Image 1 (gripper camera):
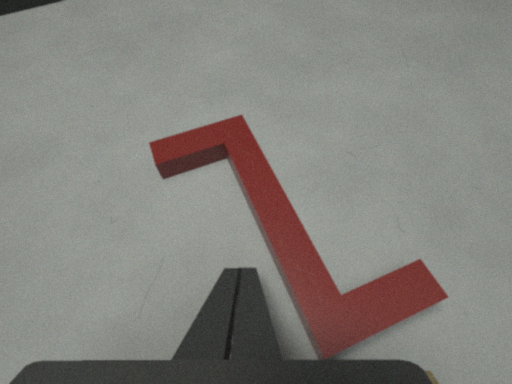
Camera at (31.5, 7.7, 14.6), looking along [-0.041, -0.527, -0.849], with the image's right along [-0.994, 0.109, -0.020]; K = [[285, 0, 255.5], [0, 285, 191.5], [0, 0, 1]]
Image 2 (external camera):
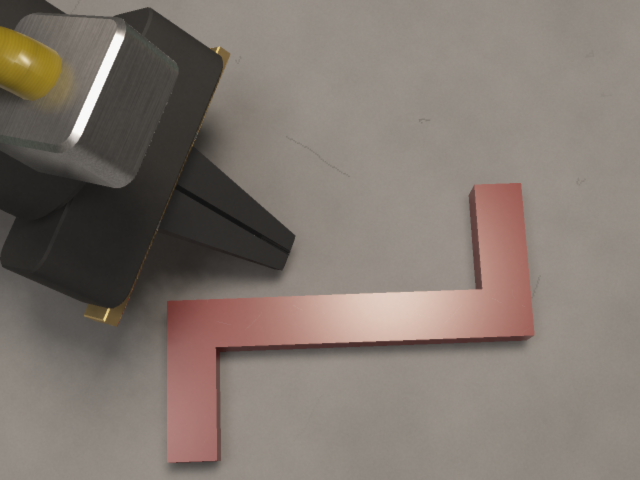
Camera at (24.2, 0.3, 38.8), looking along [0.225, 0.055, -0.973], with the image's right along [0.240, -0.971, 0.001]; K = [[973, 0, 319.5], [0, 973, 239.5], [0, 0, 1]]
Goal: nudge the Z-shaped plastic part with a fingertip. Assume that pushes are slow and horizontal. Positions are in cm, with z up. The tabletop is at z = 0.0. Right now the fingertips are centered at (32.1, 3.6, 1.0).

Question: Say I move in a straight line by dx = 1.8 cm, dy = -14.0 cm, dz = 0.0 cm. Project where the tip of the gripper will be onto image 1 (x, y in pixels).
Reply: (200, 85)

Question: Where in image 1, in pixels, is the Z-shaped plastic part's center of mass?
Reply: (272, 213)

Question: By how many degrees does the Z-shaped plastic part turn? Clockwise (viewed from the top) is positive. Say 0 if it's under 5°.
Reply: 17
